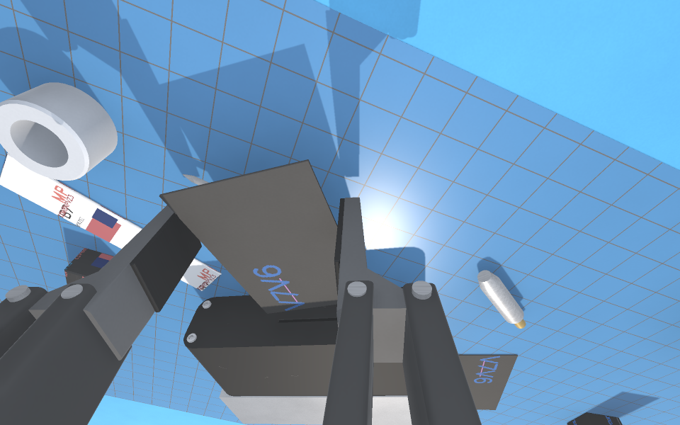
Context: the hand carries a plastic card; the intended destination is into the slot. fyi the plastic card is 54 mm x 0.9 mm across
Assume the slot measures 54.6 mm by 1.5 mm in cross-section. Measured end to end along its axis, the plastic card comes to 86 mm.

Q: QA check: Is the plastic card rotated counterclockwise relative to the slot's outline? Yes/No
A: Yes
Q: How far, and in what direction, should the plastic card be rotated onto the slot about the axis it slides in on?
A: 2 degrees clockwise
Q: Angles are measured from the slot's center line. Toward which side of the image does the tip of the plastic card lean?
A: Right
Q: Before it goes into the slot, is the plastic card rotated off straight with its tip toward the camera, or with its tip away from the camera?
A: It's rotated with its tip away from the camera.
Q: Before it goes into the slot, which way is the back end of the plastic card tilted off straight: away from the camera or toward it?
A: The back end is tilted 4° toward the camera.
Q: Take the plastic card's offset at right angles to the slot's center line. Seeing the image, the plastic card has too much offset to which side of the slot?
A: The left
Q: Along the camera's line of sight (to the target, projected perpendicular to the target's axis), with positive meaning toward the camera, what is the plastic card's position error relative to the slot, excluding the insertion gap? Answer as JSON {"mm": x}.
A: {"mm": -3.9}
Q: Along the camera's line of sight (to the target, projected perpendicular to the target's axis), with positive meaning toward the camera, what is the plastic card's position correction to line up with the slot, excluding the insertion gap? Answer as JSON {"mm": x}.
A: {"mm": 3.9}
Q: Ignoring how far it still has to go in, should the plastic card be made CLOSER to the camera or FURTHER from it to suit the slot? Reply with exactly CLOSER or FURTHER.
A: CLOSER
